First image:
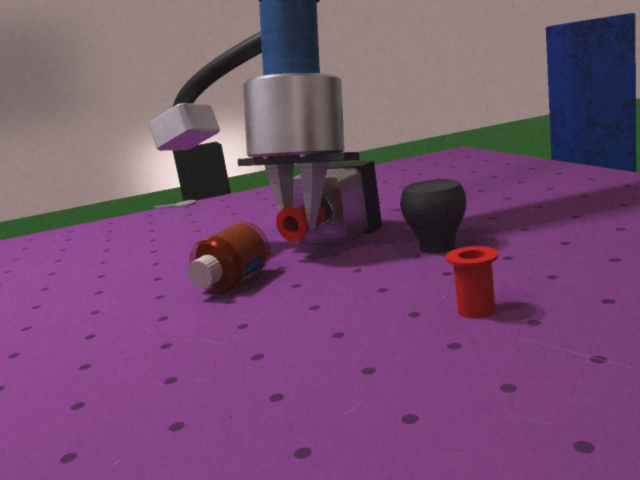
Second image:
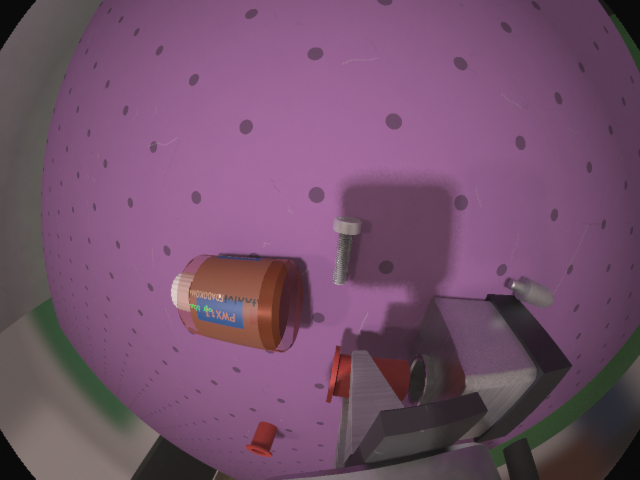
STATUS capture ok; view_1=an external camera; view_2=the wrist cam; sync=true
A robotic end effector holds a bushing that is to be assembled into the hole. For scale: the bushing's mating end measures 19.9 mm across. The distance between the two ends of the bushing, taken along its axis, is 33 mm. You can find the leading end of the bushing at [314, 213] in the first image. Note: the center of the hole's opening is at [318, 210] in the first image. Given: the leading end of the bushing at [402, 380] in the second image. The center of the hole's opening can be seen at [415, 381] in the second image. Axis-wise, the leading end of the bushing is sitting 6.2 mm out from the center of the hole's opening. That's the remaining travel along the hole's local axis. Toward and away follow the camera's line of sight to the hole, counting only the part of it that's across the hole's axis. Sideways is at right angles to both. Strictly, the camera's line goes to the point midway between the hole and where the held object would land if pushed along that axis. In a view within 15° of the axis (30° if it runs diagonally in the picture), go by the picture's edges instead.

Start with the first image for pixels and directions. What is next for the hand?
It's lined up and straight, so slide it straight in.
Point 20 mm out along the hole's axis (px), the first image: [304, 218]
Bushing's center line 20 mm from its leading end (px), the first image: [300, 220]
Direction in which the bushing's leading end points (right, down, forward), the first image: [0.54, -0.31, 0.78]
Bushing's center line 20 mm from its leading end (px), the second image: [359, 377]
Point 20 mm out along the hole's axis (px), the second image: [373, 378]
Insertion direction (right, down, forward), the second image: [0.98, 0.13, -0.13]
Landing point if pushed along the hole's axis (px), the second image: [415, 381]
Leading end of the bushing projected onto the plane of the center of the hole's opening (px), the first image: [318, 210]
